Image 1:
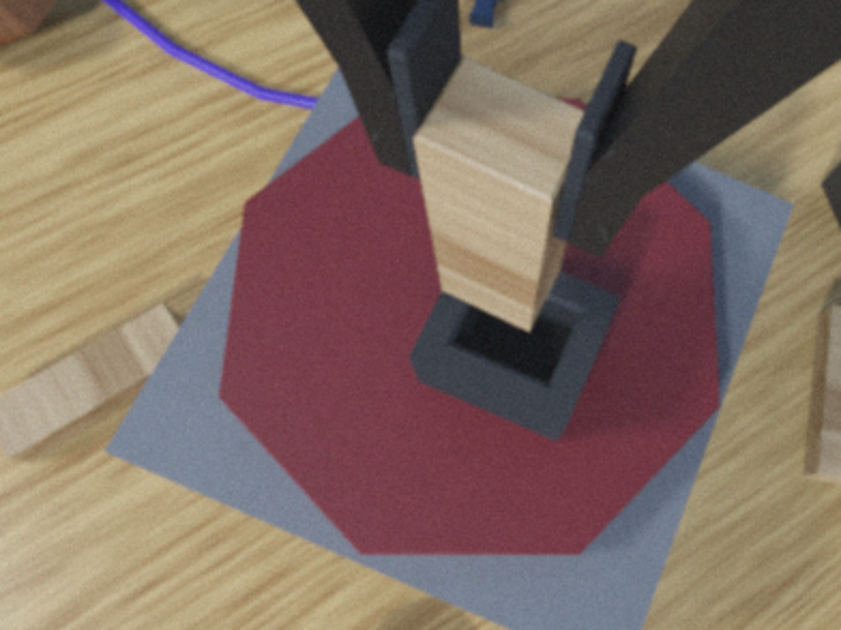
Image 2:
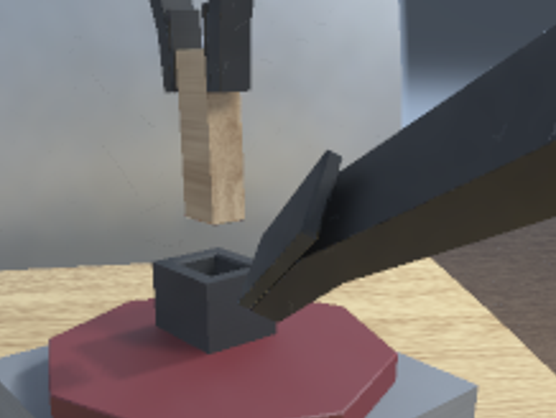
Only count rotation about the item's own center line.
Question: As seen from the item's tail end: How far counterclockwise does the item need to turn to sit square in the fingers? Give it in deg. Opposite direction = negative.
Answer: 2
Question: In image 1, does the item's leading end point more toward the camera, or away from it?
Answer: Away
